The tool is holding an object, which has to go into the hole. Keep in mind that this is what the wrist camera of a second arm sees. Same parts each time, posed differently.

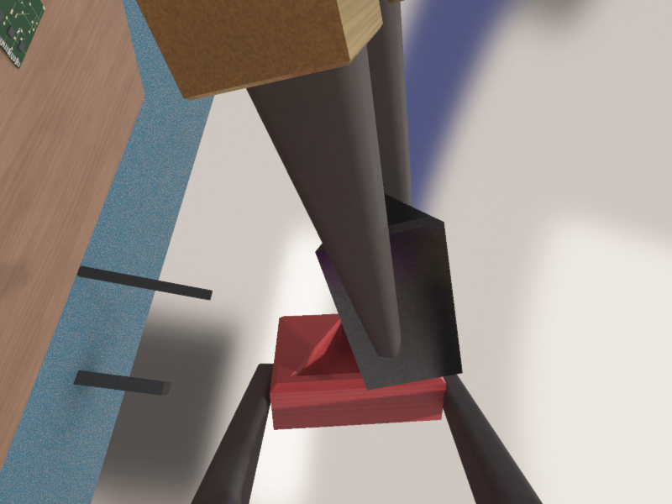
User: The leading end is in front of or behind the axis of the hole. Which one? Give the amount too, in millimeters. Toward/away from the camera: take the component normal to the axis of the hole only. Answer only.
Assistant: 10.7 mm in front
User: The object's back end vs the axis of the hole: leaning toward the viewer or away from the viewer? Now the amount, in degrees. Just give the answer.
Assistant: 15.0° toward
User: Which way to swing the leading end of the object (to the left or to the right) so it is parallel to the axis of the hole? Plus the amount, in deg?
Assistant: 12.9° left
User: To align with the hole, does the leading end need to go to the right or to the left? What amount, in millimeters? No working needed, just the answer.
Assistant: 19.1 mm left
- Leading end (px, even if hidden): (410, 361)
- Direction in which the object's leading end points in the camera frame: [0.26, 0.77, 0.58]

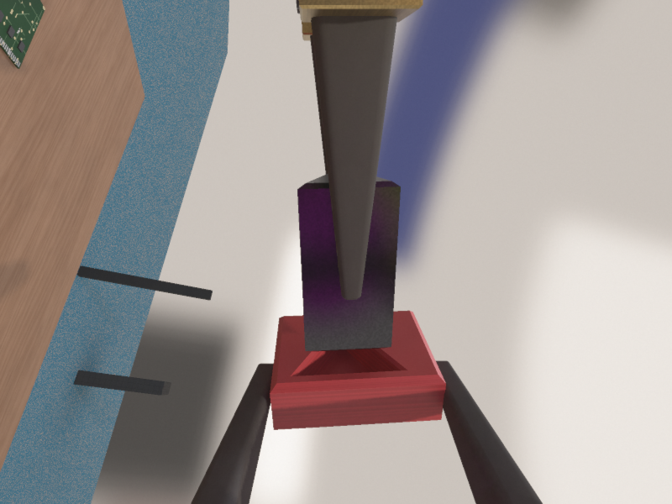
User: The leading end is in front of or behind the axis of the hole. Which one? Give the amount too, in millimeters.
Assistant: 0.0 mm
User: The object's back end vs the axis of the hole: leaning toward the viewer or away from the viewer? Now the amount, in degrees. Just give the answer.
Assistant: 0.0°
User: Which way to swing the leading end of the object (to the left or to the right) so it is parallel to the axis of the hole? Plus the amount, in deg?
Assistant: 0.0°
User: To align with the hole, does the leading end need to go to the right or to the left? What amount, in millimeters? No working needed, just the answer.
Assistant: 0.0 mm
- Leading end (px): (346, 337)
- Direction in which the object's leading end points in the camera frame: [0.01, 0.92, 0.40]

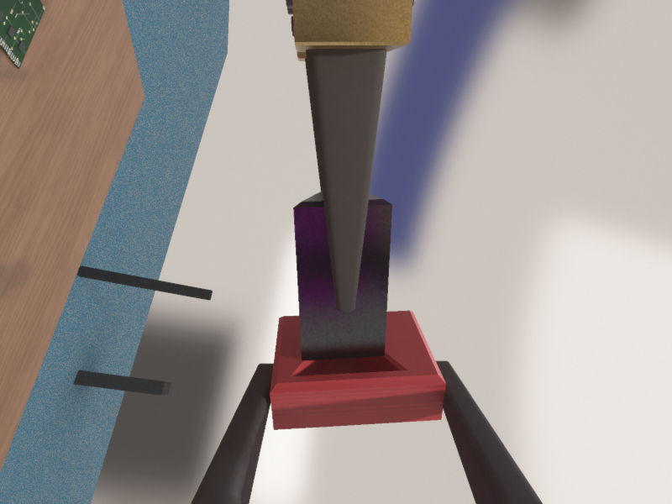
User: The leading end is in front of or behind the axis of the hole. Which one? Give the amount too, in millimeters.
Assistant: 2.5 mm behind
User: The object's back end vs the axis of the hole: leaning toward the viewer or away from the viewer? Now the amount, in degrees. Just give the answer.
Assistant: 0.1° toward
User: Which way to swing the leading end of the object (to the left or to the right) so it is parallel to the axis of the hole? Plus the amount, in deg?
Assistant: 0.0°
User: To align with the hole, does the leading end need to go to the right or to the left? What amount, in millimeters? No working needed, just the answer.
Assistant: 1.6 mm right
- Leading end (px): (341, 346)
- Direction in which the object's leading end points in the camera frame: [0.01, 0.92, 0.40]

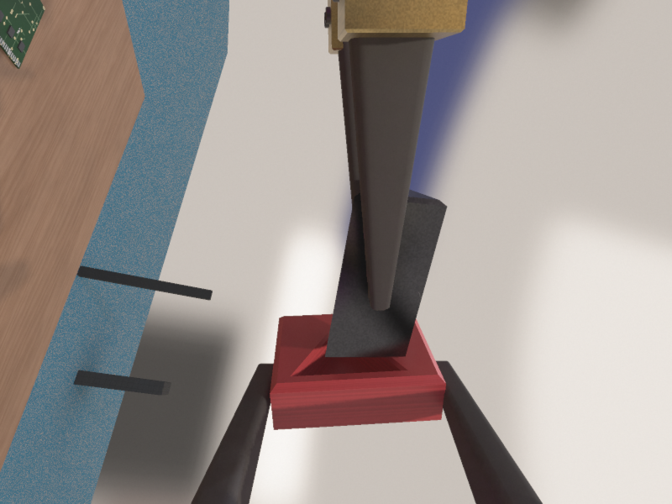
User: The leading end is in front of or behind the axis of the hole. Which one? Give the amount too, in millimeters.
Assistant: 0.6 mm behind
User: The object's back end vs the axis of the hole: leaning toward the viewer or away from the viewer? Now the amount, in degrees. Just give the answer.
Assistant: 1.6° away
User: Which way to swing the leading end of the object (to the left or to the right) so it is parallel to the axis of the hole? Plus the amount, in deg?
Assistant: 9.6° right
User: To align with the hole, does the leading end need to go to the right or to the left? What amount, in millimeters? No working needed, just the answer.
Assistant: 4.1 mm left
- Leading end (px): (359, 344)
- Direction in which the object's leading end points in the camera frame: [-0.16, 0.91, 0.38]

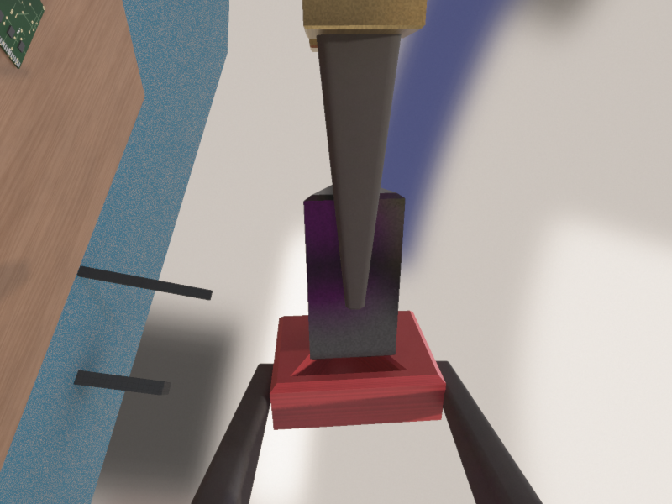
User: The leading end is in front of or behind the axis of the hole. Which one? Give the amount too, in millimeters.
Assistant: 0.2 mm behind
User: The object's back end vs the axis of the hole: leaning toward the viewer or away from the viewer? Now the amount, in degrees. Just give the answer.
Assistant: 0.1° toward
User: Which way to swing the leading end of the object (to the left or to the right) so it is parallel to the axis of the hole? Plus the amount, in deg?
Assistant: 0.0°
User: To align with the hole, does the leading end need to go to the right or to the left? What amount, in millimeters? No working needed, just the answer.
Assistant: 1.3 mm left
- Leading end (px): (350, 345)
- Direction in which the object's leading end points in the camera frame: [0.01, 0.92, 0.40]
